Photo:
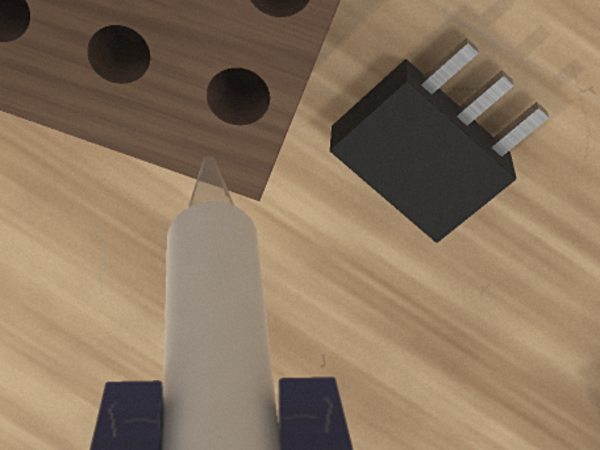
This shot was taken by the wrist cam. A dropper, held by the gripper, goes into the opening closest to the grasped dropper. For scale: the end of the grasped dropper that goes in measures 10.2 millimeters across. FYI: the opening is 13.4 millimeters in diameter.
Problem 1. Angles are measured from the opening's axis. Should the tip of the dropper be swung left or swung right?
It should be swung right.

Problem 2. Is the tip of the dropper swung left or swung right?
It's swung left.

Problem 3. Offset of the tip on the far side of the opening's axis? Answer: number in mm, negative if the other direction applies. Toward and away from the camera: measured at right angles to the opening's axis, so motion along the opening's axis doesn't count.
-4.5

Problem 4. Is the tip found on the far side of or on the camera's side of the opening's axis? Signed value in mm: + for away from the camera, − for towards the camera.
-4.5

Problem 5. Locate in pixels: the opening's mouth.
(238, 96)

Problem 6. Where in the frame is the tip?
(209, 160)

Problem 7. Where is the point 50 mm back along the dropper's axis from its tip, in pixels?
(217, 363)

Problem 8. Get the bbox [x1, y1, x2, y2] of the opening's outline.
[206, 67, 270, 125]

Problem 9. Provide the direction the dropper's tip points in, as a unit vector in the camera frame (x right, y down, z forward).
[-0.05, -0.41, 0.91]

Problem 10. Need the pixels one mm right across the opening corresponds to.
4.8

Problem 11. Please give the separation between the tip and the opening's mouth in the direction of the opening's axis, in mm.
35.2 mm

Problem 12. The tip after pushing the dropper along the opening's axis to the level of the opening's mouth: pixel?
(234, 75)

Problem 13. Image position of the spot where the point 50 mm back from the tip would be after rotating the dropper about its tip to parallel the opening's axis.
(152, 352)
